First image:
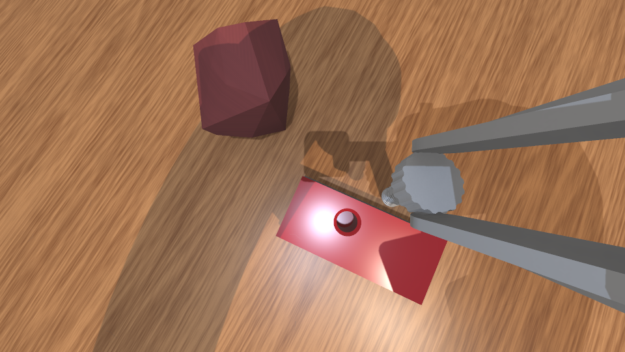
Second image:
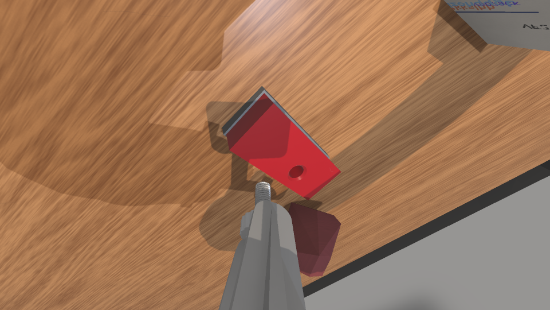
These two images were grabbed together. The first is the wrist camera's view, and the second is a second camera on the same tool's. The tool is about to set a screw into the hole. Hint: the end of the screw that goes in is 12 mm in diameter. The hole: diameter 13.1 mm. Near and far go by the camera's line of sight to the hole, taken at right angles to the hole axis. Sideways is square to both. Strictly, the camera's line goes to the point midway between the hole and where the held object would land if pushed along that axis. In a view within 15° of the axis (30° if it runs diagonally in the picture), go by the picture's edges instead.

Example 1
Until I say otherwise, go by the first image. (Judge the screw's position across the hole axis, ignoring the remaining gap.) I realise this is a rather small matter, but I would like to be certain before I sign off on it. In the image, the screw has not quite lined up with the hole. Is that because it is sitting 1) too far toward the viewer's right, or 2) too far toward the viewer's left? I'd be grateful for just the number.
1

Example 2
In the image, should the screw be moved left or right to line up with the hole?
Left

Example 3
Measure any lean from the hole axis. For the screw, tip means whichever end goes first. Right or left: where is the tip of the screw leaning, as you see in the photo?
left

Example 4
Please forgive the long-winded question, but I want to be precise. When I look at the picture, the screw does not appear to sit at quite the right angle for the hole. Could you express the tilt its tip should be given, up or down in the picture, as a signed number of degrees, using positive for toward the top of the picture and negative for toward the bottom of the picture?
+12°

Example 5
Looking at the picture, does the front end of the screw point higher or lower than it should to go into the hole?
lower

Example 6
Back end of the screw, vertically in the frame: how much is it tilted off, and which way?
12°, up

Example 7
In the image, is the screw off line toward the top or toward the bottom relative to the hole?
Toward the top

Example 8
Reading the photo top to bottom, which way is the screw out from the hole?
Toward the top
